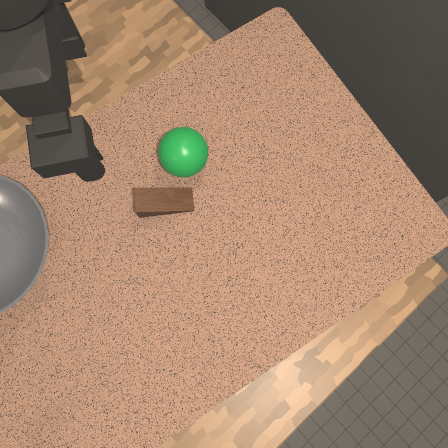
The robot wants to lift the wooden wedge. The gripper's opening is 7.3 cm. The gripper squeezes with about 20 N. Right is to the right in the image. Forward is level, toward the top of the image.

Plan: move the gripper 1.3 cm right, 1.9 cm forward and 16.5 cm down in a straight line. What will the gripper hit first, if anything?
Nothing
